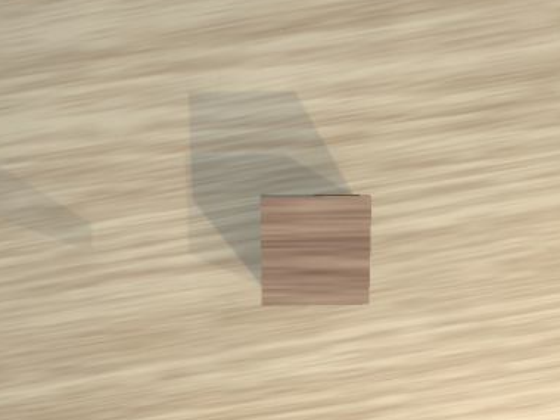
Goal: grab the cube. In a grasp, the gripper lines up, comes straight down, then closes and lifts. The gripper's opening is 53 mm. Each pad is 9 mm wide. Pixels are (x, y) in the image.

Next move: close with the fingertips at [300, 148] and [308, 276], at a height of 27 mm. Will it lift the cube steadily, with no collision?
No.
